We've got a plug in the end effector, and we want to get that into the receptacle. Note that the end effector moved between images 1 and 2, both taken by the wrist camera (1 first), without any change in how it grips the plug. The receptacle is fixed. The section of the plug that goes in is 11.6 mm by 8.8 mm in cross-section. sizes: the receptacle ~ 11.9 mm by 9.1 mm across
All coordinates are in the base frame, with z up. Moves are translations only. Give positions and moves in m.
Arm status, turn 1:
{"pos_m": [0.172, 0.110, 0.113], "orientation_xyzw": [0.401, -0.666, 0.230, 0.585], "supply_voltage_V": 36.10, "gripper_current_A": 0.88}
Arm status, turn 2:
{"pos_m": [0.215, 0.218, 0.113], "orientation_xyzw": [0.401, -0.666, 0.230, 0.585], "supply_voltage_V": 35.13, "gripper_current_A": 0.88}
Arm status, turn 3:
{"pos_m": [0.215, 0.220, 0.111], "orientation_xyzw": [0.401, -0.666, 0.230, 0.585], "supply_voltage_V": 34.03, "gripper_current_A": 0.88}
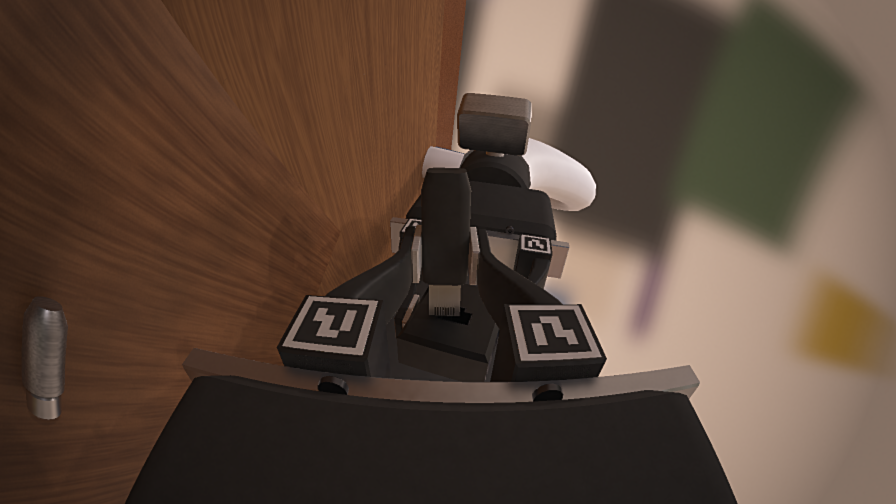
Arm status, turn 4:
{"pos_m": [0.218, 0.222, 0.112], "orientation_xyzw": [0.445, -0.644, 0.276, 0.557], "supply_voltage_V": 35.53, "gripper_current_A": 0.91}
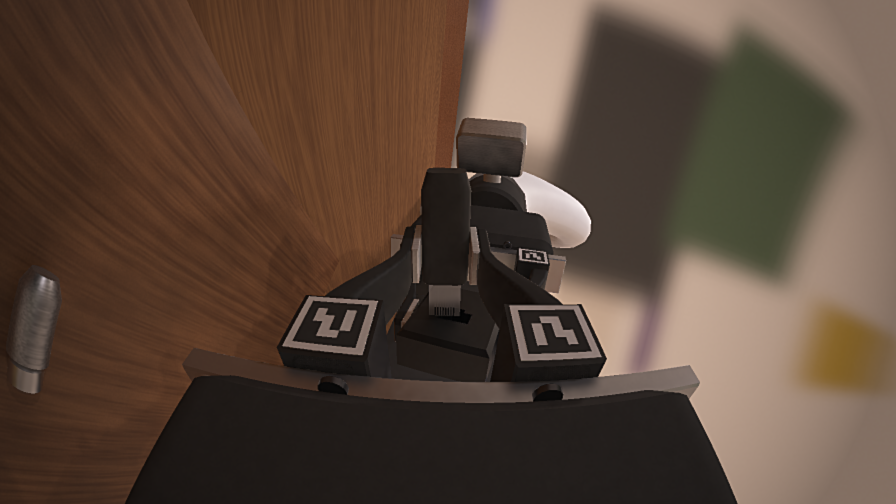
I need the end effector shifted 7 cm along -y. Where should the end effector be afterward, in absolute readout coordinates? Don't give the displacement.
[0.218, 0.152, 0.112]
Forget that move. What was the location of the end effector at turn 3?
[0.215, 0.220, 0.111]
